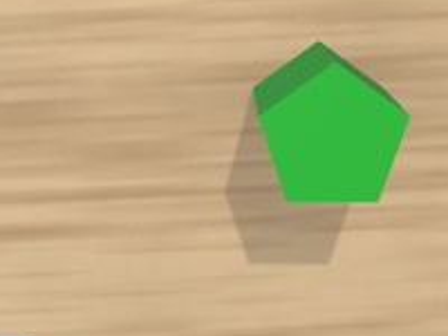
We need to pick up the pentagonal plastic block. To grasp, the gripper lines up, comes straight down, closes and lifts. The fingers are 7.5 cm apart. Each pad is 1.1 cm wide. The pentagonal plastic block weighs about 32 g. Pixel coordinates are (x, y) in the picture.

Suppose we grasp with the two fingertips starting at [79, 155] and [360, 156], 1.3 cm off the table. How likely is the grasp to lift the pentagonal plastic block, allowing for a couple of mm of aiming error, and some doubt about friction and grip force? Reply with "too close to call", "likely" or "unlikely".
unlikely
